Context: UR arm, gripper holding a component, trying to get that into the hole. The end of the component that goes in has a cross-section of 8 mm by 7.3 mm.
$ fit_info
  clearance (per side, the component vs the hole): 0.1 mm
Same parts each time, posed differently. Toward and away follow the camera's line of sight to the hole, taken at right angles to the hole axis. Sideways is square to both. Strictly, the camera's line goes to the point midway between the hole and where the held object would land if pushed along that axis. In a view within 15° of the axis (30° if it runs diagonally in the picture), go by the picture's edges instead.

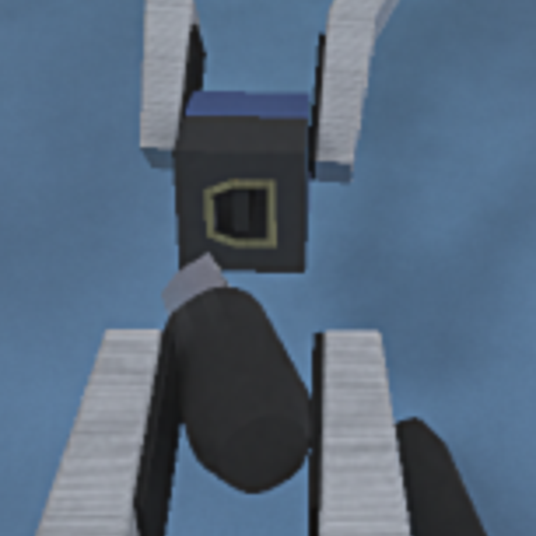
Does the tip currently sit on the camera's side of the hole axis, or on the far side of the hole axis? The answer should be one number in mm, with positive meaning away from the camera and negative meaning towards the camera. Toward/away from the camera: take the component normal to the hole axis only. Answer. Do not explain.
-1.3
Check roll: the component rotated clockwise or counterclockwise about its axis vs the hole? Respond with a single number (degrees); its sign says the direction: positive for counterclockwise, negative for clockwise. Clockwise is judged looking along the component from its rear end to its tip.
28
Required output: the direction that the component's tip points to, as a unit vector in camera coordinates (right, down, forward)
[-0.26, -0.28, 0.92]

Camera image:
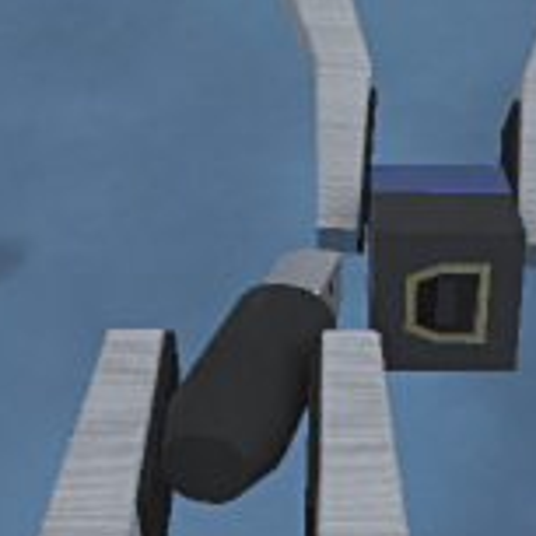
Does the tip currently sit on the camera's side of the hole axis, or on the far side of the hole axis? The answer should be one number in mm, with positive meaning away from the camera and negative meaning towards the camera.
-4.9
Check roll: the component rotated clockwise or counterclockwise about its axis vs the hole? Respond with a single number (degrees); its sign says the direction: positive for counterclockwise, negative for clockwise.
0
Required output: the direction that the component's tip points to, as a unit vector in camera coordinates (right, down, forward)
[0.19, -0.35, 0.92]

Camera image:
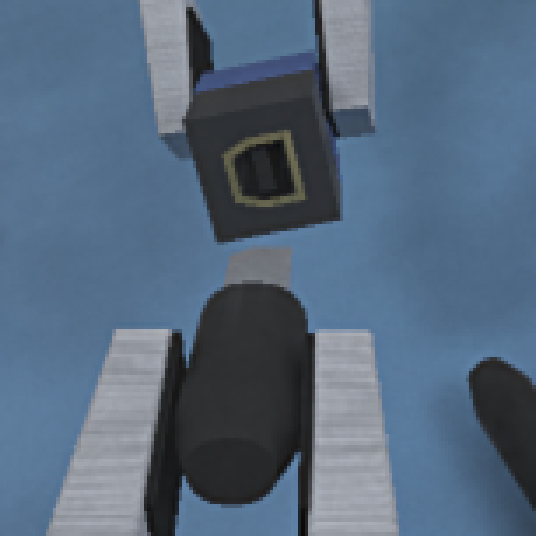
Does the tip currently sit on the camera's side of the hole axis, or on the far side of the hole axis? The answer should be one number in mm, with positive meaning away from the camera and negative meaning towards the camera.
3.1
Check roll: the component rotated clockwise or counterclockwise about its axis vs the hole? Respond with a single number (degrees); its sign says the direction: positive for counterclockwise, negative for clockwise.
-13
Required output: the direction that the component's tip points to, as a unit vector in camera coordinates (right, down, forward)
[-0.01, -0.37, 0.93]

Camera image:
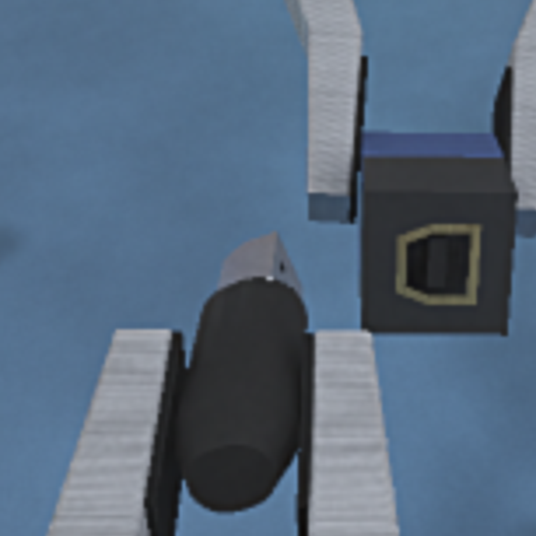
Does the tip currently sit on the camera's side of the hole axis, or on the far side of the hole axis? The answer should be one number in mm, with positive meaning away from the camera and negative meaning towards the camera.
-0.5
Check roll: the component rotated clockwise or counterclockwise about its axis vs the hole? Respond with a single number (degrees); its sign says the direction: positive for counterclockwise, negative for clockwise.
22
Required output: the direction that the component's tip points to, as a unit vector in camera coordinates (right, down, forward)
[-0.01, -0.41, 0.91]

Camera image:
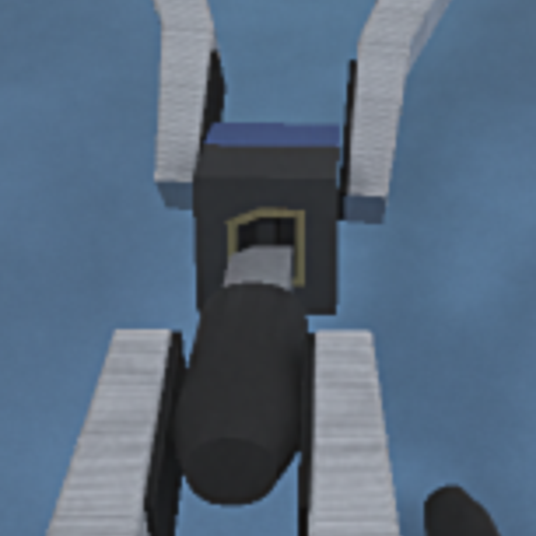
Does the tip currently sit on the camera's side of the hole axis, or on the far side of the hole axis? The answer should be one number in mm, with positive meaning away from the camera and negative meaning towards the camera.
0.0
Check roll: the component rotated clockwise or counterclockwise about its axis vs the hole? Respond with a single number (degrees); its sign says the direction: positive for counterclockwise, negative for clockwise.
0
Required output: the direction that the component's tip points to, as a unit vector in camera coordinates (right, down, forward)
[-0.01, -0.37, 0.93]

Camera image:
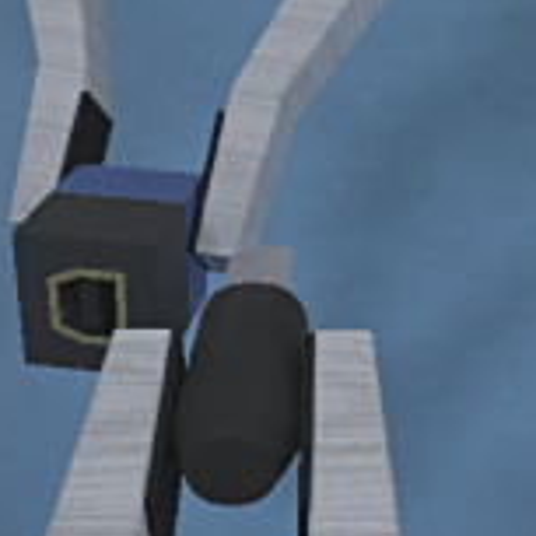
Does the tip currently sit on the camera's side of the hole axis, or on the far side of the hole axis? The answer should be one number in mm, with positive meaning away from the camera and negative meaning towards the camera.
-16.8
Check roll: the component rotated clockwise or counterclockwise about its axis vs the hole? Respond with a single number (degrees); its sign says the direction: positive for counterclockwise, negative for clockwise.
1
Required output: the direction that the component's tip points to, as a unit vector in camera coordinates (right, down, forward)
[-0.01, -0.37, 0.93]
